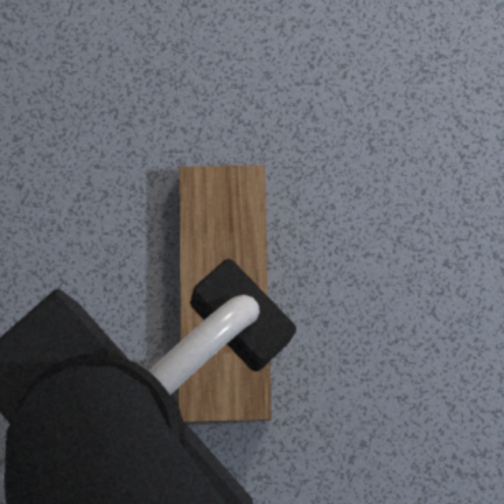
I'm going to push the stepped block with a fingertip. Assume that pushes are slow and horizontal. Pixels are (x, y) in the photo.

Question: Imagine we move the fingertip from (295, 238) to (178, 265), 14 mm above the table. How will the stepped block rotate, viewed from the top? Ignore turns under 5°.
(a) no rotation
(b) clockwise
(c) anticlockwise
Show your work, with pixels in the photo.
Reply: In the photo, it goes mostly left.
The center of mass is at (224, 315).
The push's line passes above the center of mass.
Pushing left, above the center of mass, turns it counterclockwise.
Answer: c
